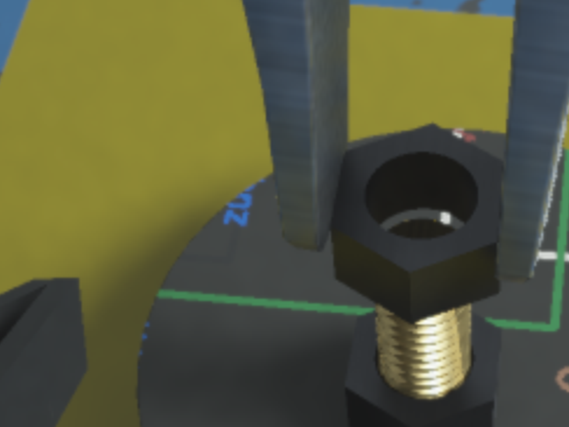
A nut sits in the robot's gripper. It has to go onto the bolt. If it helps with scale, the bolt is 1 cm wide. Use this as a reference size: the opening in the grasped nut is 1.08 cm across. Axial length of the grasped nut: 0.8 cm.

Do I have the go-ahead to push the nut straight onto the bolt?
Yes. It's lined up and straight, so push it straight on.
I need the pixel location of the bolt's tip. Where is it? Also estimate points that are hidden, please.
(421, 254)
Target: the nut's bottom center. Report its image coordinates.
(422, 251)
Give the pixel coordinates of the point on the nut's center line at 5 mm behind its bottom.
(422, 218)
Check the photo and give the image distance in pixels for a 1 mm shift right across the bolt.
10.1
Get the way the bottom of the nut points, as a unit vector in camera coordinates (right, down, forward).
[-0.01, 0.56, 0.83]
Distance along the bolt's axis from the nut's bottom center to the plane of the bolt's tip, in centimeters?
0.02 cm
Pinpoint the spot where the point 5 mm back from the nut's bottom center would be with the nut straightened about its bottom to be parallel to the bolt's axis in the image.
(422, 218)
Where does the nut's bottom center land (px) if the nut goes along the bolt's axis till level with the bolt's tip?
(422, 252)
